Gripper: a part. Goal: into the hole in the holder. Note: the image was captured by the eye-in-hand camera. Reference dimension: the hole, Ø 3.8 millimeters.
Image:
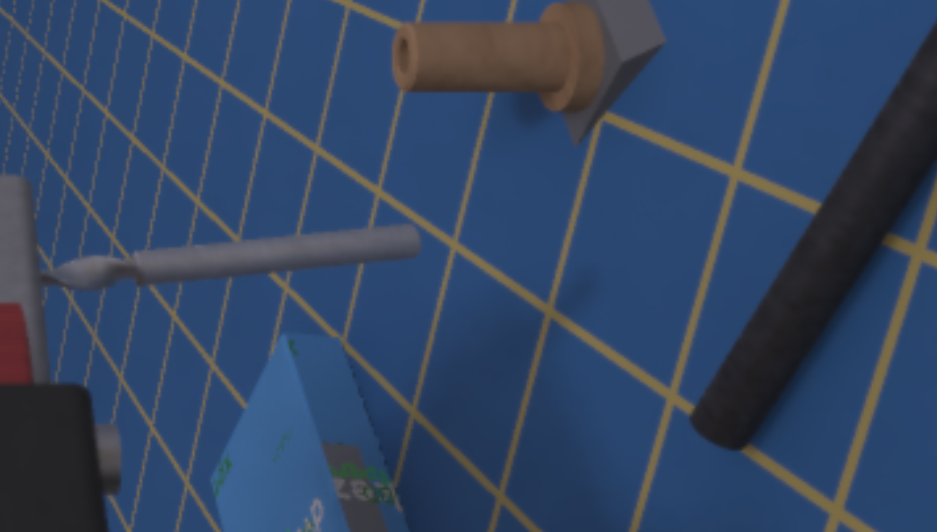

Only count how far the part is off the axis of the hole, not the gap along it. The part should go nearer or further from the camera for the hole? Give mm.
Further, 16.7 mm.

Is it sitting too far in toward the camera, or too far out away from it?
Too far in toward the camera

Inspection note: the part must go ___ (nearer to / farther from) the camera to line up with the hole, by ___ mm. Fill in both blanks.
Farther from, 16.7 mm

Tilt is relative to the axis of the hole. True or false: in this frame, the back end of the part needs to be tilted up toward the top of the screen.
True

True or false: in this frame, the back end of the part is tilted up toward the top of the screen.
False

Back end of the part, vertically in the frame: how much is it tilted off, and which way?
5°, down

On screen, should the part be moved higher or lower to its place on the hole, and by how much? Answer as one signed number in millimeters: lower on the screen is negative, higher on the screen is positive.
+18.2 mm

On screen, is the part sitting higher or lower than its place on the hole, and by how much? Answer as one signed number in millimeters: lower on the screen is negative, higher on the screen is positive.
-18.2 mm

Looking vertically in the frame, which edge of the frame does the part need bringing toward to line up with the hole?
The top edge

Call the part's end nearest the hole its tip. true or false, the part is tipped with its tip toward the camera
false

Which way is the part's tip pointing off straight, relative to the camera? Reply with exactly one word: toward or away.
away
